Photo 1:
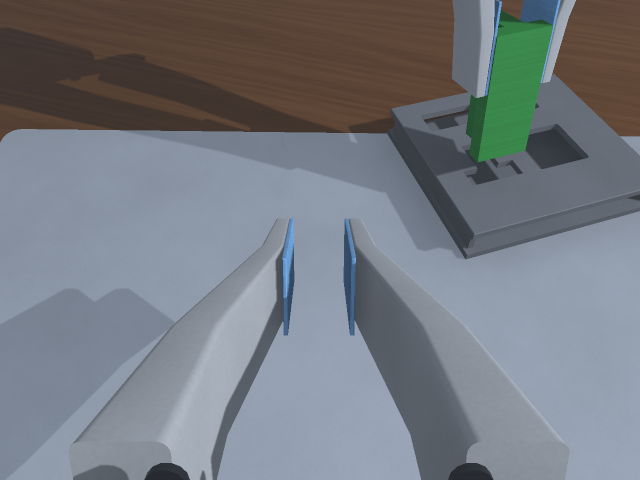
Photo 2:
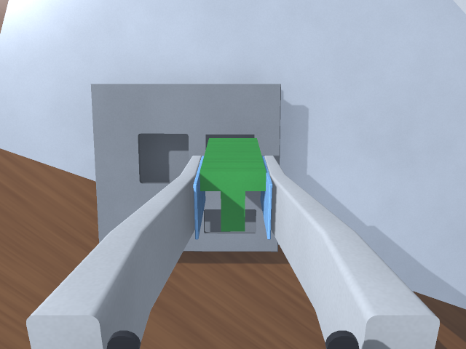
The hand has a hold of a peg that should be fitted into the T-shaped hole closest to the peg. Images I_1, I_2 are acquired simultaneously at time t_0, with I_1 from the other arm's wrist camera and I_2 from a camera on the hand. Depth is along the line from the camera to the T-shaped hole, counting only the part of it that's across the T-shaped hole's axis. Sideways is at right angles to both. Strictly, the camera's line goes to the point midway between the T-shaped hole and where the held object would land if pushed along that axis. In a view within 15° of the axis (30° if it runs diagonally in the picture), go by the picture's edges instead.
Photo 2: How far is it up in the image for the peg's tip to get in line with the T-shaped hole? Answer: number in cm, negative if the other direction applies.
-0.01
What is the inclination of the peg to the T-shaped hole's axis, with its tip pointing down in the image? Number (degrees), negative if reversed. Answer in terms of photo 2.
-10
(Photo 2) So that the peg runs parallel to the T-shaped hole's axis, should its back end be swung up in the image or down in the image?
Up
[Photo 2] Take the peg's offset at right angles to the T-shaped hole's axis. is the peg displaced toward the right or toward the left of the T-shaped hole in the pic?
toward the right
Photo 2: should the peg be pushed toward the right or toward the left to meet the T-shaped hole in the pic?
toward the left
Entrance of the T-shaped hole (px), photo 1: [484, 161]
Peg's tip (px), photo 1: [487, 143]
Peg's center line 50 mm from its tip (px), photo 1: [503, 44]
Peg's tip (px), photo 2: [233, 161]
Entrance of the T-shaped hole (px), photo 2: [230, 158]
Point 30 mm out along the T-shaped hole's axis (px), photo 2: [229, 164]
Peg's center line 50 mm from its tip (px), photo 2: [233, 193]
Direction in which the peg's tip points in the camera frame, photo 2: [0.00, -0.31, 0.95]
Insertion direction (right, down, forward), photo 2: [0.01, -0.14, 0.99]
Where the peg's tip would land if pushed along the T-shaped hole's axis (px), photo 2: [233, 158]
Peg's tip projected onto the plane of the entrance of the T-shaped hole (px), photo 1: [481, 162]
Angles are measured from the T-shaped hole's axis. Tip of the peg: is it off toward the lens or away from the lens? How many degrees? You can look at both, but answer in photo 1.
Toward the lens, 7°
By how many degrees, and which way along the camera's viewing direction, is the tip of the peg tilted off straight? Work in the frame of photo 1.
7° toward the camera
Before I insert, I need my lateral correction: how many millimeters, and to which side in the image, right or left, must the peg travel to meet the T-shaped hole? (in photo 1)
1.3 mm, right
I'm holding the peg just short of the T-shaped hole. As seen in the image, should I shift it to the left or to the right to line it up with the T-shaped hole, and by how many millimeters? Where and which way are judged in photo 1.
To the right, 1.3 mm
